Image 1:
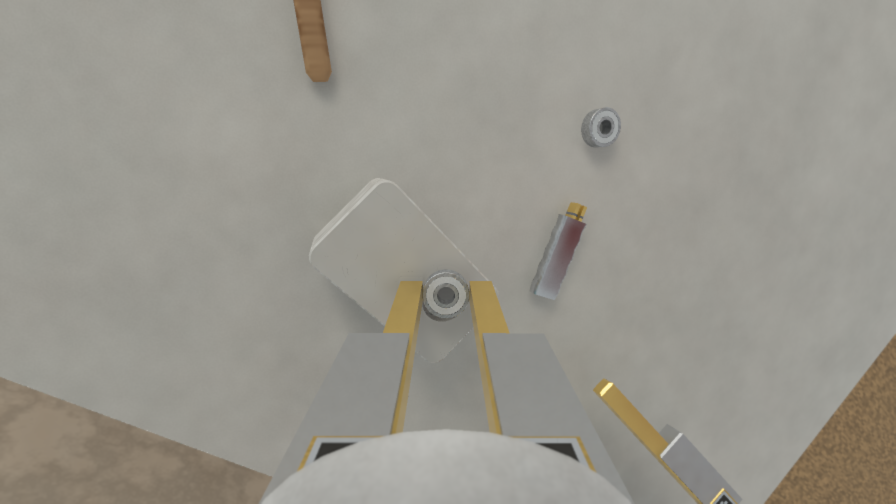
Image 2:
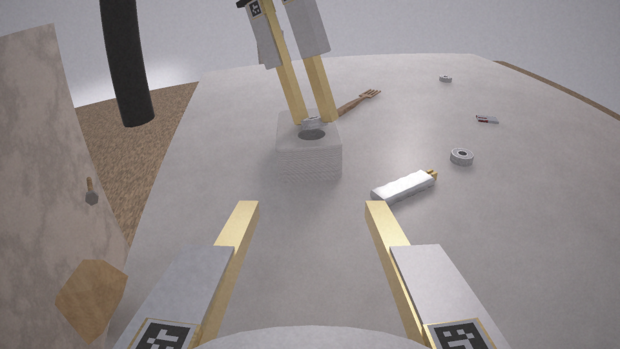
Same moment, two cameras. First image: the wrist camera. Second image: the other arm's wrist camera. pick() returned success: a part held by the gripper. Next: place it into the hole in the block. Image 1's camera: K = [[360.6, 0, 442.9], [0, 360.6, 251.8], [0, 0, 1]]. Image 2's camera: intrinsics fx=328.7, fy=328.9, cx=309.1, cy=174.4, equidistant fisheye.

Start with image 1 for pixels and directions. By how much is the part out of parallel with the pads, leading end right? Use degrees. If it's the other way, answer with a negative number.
0.0
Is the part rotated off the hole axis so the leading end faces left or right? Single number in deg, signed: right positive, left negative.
16.5
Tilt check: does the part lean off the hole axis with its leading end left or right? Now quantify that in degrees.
Right, 16.5 degrees
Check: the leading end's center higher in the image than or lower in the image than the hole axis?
Higher
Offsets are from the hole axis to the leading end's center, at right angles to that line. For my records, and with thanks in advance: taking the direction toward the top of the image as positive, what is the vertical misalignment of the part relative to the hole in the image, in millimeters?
+6.5 mm
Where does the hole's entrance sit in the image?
(444, 300)
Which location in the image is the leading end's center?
(446, 291)
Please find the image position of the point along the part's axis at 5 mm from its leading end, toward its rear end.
(446, 294)
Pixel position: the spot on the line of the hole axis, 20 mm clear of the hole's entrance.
(456, 314)
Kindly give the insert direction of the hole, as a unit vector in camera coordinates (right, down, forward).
[-0.28, -0.22, 0.93]
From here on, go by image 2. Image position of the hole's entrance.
(311, 134)
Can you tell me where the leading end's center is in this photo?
(315, 126)
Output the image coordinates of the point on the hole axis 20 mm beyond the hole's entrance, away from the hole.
(310, 112)
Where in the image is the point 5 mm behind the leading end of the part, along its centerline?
(314, 121)
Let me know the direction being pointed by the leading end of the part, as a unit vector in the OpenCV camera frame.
[0.21, 0.94, 0.28]
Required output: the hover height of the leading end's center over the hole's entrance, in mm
4.7 mm
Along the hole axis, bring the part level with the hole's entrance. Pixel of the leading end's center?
(315, 131)
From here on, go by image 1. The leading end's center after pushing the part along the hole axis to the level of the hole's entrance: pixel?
(443, 288)
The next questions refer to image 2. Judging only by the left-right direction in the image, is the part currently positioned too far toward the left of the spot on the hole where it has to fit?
No
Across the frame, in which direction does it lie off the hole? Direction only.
right
